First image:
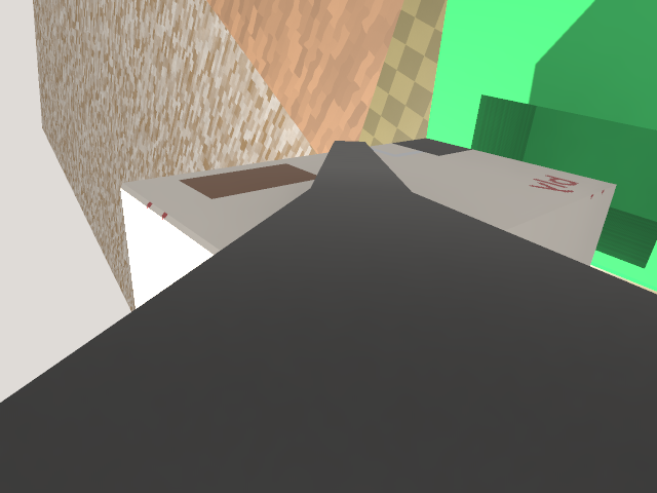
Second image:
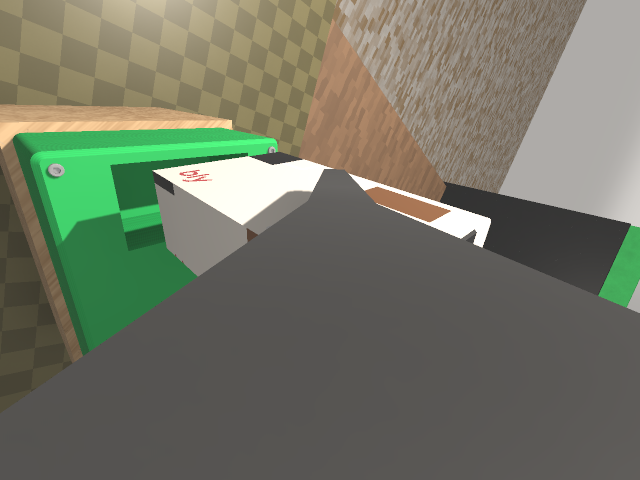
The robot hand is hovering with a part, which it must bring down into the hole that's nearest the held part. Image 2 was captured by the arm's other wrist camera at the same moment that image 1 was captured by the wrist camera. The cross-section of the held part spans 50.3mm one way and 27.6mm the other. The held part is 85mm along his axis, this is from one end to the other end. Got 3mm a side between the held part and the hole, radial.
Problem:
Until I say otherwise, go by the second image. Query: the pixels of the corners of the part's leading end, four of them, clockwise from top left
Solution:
[153, 171], [277, 153], [277, 212], [167, 245]

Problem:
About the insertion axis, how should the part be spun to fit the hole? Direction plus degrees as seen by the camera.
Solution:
CW 2°

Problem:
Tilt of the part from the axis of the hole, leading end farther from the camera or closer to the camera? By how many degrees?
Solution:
Closer, 1°

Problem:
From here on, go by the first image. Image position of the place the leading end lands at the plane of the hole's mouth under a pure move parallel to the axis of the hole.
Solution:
[540, 192]

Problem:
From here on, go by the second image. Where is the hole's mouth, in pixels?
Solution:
[193, 197]

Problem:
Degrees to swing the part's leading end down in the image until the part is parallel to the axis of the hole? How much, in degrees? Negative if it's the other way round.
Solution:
2

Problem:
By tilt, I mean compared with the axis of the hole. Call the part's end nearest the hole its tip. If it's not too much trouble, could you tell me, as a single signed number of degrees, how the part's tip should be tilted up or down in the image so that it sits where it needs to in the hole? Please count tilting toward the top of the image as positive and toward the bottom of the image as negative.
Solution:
-2°

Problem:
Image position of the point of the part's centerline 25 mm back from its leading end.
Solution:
[266, 216]

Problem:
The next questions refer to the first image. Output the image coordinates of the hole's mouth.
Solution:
[556, 174]

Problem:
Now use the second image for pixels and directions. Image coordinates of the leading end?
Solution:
[227, 195]

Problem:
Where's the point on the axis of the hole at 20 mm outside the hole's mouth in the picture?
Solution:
[216, 210]

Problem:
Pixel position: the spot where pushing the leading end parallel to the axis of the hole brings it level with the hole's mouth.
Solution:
[198, 182]

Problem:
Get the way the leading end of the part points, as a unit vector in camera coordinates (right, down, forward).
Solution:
[-0.71, -0.37, 0.60]

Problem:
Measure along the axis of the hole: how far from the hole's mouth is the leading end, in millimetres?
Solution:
23.1 mm

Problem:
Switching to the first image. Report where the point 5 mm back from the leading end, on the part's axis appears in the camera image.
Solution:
[487, 214]

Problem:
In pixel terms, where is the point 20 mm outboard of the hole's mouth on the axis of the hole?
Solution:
[520, 189]

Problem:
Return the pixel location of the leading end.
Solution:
[497, 210]

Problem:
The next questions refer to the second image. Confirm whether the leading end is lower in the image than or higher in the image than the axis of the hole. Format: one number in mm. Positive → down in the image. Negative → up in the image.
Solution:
-6.8

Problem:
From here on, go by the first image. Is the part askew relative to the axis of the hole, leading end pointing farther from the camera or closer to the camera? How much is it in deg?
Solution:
Farther, 2°

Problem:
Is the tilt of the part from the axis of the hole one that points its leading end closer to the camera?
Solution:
No
